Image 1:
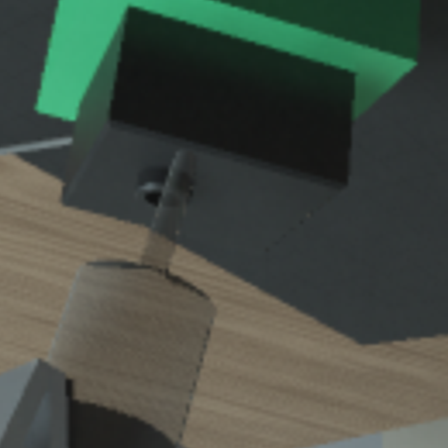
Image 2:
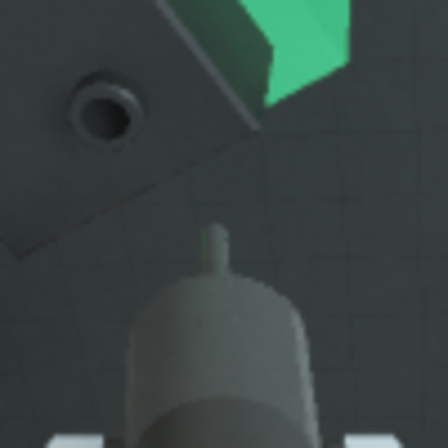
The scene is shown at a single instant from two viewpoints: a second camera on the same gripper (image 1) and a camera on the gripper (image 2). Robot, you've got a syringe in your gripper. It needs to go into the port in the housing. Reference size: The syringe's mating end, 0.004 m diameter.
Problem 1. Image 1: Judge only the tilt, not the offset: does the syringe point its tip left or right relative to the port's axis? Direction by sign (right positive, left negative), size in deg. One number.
+8
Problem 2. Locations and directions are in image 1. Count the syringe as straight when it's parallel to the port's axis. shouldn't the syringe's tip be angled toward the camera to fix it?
yes
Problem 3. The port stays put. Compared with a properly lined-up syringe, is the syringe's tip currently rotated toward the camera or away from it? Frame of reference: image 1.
The tip is rotated 3° away from the camera.
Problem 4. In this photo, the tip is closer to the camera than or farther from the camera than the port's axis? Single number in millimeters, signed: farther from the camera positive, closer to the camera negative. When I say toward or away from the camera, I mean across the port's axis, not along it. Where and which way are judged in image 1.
-19
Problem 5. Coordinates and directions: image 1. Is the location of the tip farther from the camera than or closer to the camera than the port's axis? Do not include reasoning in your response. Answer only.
Closer
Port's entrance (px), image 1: (162, 199)
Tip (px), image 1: (187, 156)
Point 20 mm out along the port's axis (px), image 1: (145, 316)
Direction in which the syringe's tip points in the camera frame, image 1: [0.29, -0.86, 0.42]
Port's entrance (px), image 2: (104, 119)
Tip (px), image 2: (213, 235)
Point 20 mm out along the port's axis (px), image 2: (70, 217)
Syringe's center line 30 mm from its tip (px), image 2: (219, 393)
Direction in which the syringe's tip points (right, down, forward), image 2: [-0.03, -0.53, 0.84]
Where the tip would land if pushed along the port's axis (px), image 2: (215, 225)
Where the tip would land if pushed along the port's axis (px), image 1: (189, 144)
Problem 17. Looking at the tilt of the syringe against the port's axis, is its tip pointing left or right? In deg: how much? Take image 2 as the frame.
Left, 6 degrees
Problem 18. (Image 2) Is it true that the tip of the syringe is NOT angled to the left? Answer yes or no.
no
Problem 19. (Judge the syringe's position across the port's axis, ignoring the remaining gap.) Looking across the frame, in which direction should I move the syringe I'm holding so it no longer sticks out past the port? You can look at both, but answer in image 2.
To the left.
